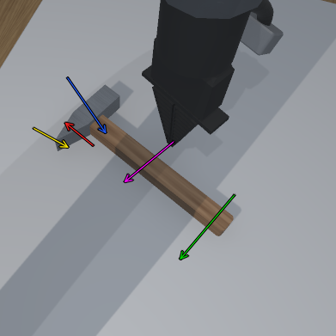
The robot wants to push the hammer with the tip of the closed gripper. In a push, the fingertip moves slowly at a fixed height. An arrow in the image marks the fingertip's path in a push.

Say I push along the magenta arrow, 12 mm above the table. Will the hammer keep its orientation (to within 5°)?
No
